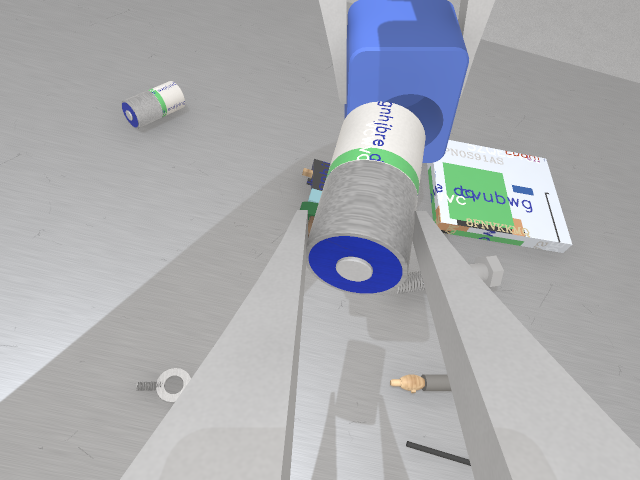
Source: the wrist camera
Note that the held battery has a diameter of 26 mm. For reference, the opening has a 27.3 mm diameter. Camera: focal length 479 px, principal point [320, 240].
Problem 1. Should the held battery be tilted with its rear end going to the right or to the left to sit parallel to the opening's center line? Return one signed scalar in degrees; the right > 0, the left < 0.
11.1
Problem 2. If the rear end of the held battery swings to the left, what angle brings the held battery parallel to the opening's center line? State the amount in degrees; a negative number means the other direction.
-11.1
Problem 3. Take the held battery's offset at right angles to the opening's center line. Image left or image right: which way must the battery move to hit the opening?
Image right
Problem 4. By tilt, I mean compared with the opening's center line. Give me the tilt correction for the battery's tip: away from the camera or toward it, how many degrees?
Toward the camera, 2.8°
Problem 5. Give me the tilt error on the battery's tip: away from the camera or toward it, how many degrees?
Away from the camera, 2.8°
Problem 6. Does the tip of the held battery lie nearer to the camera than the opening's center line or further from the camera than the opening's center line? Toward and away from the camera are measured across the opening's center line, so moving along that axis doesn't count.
Nearer
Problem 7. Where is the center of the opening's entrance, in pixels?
[405, 125]
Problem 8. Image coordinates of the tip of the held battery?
[382, 136]
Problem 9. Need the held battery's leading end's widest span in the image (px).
84 px
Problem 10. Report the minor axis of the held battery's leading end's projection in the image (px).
66 px
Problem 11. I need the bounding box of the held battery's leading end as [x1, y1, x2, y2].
[341, 100, 425, 168]
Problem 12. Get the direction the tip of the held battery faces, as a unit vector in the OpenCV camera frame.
[0.22, -0.77, 0.60]
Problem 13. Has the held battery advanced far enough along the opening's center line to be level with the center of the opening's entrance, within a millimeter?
No
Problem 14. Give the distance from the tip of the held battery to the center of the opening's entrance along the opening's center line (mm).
27.8 mm
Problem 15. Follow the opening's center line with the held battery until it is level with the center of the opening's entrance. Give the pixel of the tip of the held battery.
[377, 83]
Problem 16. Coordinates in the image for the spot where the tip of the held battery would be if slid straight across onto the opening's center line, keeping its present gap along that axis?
[413, 178]
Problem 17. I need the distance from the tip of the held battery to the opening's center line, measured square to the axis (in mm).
21.6 mm
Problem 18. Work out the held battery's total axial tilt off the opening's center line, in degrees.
11.4 degrees
